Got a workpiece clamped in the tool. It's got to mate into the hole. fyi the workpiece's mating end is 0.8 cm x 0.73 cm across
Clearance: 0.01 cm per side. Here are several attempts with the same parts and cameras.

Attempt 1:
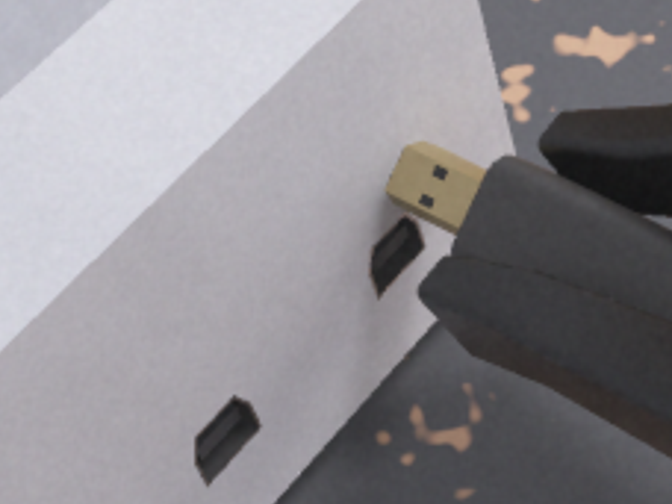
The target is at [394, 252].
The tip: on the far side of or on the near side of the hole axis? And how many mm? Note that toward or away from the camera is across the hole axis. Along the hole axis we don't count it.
Near side, 5.6 mm
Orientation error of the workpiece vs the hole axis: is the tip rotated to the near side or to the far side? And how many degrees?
0°
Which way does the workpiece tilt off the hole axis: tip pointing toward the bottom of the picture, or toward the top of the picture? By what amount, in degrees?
0°

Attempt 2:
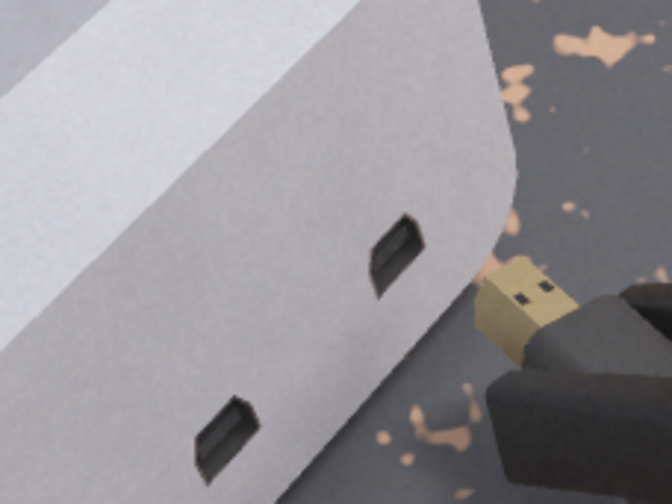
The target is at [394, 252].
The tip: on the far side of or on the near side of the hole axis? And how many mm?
Far side, 4.1 mm
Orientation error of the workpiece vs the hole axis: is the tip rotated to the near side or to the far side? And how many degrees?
Far side, 7°
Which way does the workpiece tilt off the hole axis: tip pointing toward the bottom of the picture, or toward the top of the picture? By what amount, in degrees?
Up, 13°

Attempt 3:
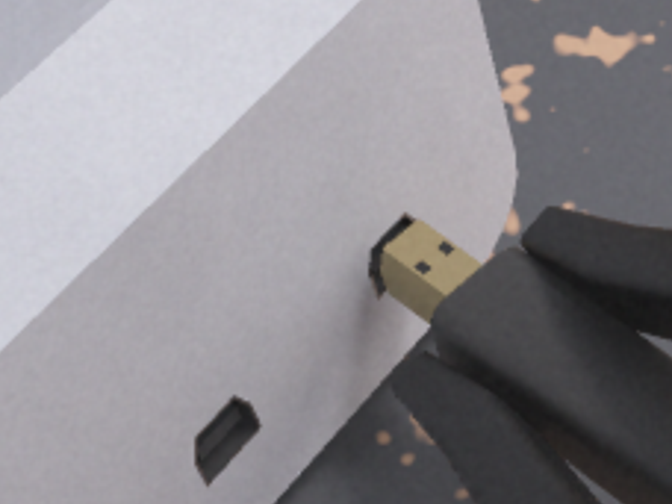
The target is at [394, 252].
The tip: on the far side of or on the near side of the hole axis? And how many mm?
Near side, 1.4 mm
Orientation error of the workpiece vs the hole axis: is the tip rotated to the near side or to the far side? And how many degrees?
Far side, 4°
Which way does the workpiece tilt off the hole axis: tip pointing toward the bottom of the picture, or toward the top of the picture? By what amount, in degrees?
Up, 8°

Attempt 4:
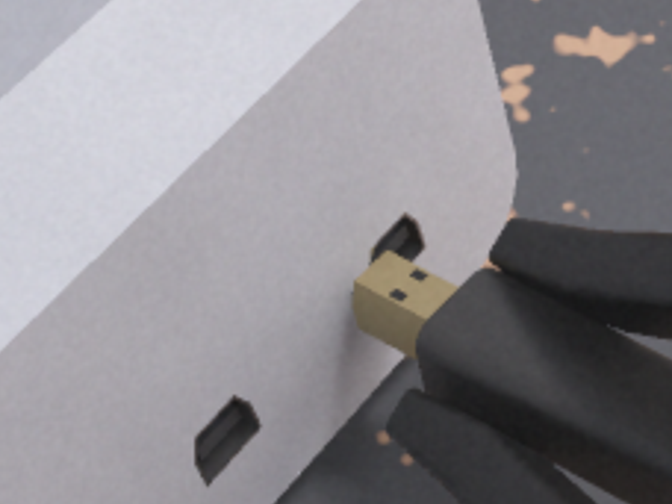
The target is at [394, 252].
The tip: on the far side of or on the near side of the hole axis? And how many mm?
Near side, 1.0 mm
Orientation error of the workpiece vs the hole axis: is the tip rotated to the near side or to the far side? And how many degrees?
0°
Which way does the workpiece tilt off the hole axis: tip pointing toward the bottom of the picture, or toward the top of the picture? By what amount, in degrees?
0°

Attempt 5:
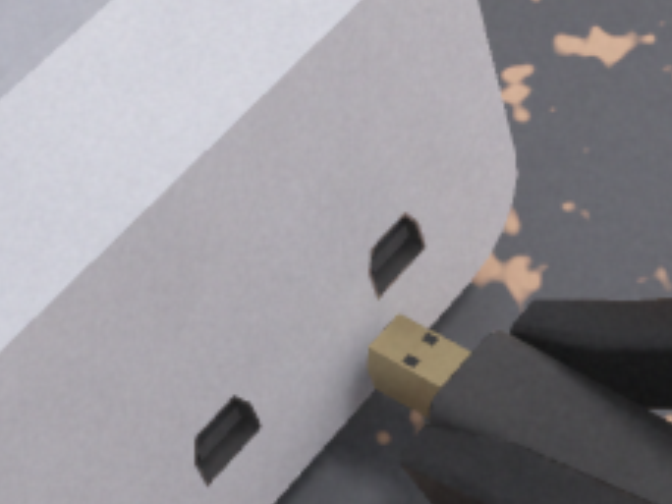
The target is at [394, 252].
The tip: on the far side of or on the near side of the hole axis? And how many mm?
Far side, 7.0 mm
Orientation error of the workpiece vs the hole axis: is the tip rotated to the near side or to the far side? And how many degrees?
Near side, 1°
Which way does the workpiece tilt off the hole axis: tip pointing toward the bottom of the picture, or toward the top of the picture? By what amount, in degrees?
Up, 1°

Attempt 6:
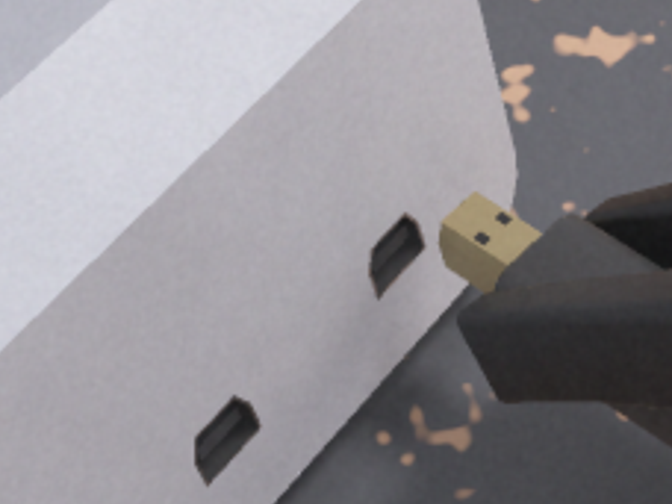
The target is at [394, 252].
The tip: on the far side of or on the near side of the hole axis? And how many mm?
Far side, 0.4 mm
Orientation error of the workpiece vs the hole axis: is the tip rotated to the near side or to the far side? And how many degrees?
Far side, 3°
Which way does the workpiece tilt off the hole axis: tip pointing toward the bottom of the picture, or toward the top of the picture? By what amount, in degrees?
Up, 5°
